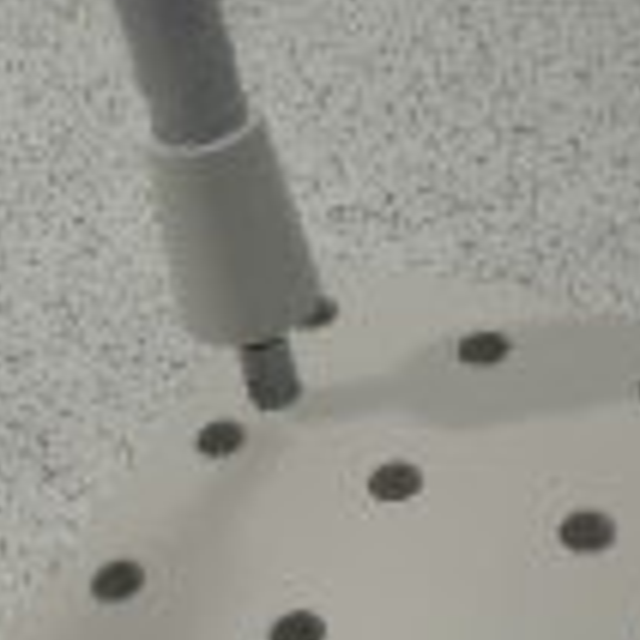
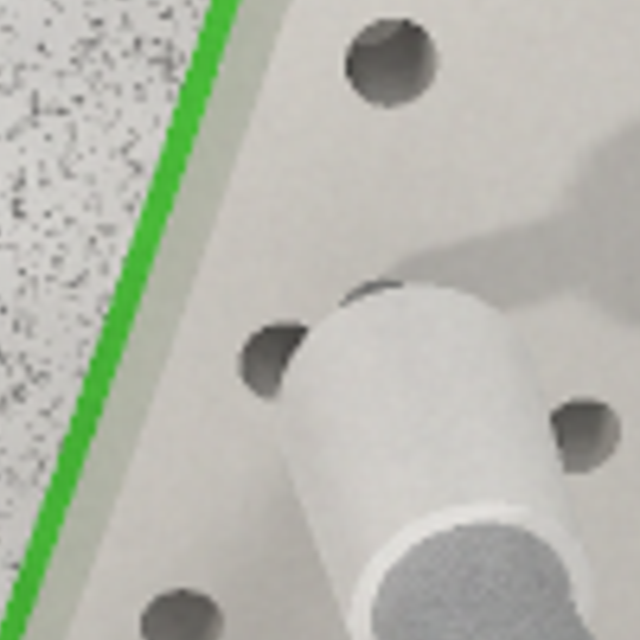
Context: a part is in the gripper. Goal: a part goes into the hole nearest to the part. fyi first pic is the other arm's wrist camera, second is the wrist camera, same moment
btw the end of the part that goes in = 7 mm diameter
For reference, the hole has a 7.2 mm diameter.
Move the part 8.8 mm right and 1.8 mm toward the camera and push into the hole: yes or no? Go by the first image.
No. That move goes the wrong way. Move the part 8.8 mm left and 1.8 mm toward the camera. Then guide it straight in.
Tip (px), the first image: x=275, y=394
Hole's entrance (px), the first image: x=220, y=438
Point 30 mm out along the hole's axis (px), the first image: x=165, y=268
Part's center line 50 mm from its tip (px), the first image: x=189, y=81
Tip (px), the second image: x=379, y=319
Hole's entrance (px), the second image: x=283, y=362
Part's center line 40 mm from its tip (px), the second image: x=461, y=574
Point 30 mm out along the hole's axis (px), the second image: x=318, y=555
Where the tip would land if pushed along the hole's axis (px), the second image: x=374, y=302
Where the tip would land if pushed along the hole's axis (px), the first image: x=280, y=411
